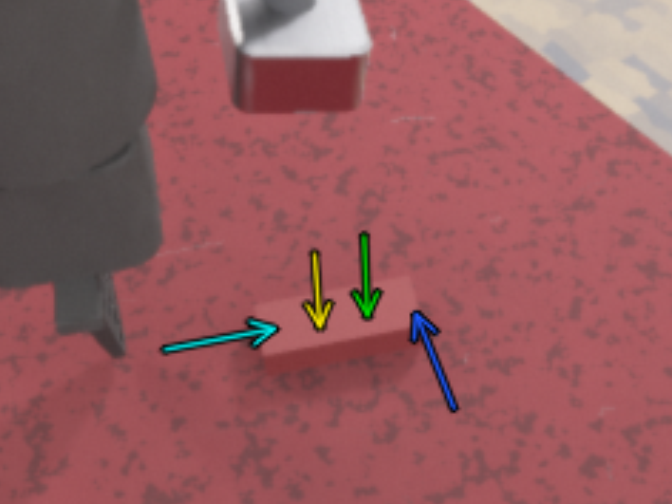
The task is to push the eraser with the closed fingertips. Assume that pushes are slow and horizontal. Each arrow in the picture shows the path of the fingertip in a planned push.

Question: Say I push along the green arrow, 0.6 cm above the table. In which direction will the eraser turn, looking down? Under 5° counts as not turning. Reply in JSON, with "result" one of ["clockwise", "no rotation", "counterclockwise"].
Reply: {"result": "clockwise"}
